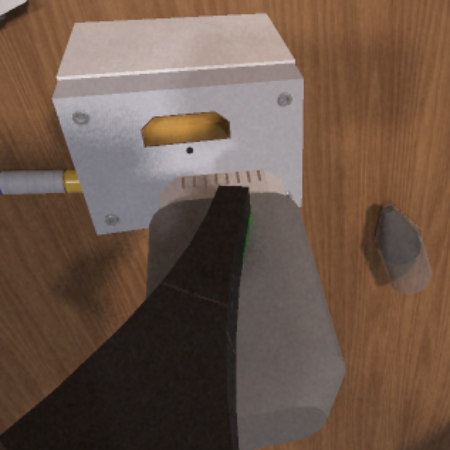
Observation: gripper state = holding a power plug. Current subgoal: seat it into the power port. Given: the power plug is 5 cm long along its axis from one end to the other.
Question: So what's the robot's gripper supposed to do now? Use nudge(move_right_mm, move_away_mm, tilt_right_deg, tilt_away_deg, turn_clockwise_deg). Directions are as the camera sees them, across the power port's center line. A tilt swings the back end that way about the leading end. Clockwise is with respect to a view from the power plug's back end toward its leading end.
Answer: nudge(-5.9, 11.9, 3, -3, 0)

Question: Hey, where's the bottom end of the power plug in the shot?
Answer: x=222, y=188

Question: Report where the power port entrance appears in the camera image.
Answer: x=186, y=128

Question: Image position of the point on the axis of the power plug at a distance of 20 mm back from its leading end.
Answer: x=231, y=261

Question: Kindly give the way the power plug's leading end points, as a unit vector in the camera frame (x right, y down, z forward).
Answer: [-0.21, -0.66, 0.72]

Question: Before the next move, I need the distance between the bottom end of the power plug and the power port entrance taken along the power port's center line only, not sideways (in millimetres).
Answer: 49

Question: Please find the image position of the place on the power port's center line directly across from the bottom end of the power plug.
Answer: x=200, y=238

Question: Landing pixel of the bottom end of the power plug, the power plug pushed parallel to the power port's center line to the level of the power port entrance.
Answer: x=201, y=87

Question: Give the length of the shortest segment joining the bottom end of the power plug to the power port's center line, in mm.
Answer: 13
